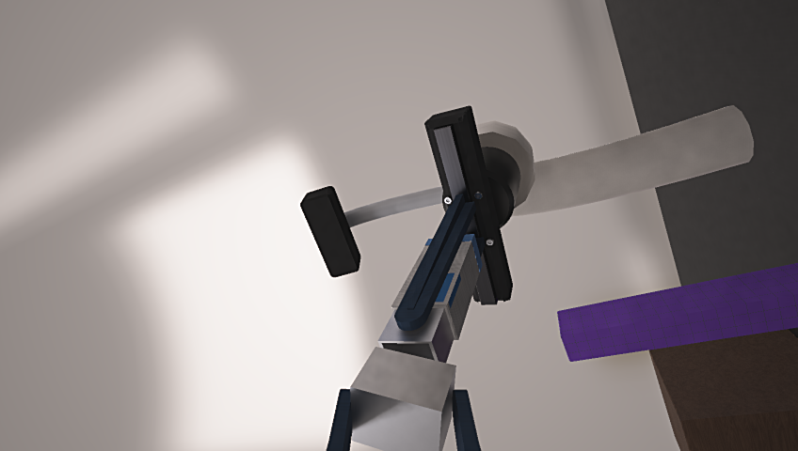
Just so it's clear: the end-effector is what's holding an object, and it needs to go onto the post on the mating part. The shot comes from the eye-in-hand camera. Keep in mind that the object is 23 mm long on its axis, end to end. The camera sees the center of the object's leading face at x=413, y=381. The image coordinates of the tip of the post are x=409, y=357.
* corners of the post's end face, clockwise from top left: x=377, y=341, x=431, y=341, x=442, y=373, x=390, y=371
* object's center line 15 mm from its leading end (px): x=401, y=409
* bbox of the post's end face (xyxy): [377, 341, 442, 373]
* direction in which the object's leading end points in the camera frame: [0.33, -0.34, 0.88]
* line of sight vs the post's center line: 50 deg
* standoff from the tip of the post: 13.3 mm
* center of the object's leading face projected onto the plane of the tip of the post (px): x=423, y=355
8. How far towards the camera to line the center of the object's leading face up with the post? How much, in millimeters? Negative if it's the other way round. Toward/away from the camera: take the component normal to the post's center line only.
-4.5
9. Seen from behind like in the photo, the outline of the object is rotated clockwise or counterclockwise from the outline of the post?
clockwise
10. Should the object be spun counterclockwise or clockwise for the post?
Counterclockwise
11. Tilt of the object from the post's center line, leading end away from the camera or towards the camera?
away
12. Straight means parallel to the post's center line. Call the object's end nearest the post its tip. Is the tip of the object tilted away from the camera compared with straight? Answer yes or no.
yes
